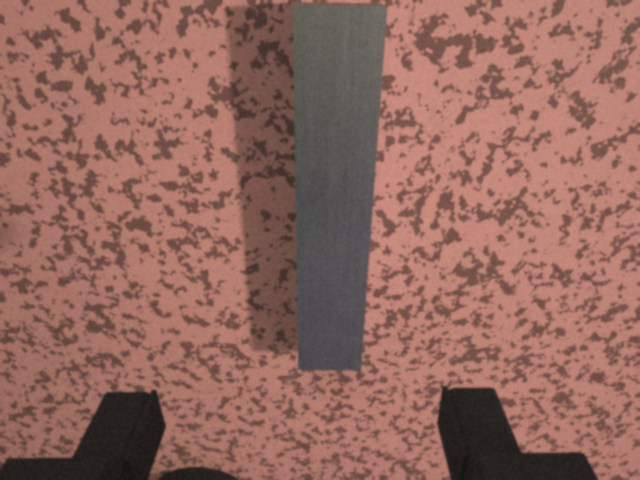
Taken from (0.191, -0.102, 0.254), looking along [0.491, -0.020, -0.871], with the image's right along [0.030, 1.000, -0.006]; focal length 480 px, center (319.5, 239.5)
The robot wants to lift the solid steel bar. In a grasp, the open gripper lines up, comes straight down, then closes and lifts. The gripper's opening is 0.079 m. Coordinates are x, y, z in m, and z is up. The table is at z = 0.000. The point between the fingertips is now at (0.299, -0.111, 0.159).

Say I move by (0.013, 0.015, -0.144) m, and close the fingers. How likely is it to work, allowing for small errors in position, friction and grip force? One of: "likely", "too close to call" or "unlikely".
too close to call
